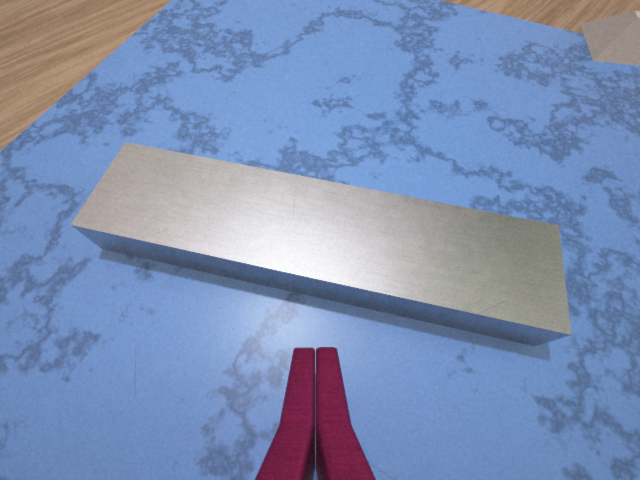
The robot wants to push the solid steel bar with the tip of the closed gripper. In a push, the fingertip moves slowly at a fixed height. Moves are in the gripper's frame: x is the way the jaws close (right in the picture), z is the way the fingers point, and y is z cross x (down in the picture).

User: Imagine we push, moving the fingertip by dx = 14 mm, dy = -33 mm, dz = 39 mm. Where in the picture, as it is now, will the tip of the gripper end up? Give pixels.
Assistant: (350, 237)

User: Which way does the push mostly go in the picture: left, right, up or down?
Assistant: up

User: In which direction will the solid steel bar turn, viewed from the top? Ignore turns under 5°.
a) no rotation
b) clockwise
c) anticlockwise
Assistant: c

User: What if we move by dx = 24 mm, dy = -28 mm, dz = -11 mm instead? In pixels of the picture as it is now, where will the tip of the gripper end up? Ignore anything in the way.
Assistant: (401, 320)

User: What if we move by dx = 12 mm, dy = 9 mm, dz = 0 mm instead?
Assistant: (350, 390)

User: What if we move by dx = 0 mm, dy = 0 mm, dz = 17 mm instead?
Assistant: (315, 337)

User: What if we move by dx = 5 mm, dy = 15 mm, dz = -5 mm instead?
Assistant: (329, 415)

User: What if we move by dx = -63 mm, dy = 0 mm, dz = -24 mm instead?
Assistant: (80, 437)
